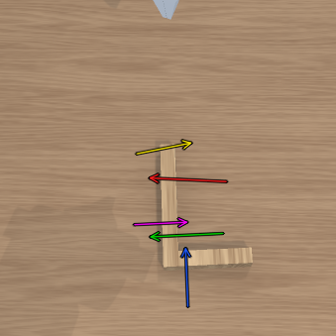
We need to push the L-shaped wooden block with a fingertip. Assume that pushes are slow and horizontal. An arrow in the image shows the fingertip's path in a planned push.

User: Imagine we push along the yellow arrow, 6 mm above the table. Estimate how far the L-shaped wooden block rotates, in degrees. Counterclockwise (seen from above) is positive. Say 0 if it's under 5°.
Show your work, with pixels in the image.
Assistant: The push goes from [136, 153] to [190, 143].
In the image, it goes mostly right.
The center of mass is at [185, 224].
The push's line passes above the center of mass.
Pushing right, above the center of mass, turns it clockwise.
Answer: -18
